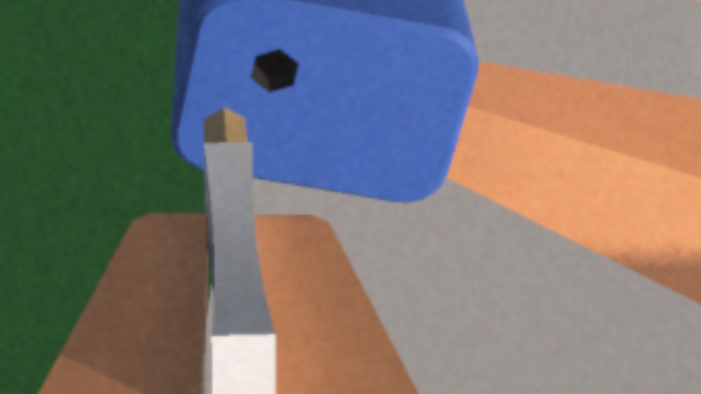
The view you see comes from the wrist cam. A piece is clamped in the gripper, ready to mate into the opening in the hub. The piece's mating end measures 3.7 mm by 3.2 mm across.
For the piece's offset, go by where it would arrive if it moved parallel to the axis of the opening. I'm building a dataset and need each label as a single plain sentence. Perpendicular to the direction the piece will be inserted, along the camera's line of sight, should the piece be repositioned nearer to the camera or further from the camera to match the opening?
It should be repositioned further from the camera.
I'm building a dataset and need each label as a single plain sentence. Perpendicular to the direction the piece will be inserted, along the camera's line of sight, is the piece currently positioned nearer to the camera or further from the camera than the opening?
It is positioned nearer to the camera.
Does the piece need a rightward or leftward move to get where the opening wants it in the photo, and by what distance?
Rightward, 4.1 mm
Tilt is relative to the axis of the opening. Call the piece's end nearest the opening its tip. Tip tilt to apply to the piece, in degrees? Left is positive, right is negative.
-2.1°
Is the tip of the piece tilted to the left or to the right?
The tip is tilted to the left.
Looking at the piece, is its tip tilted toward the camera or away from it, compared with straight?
away
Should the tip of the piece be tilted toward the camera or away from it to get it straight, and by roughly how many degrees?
Toward the camera, 12.1°
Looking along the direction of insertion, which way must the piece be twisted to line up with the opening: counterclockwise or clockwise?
clockwise
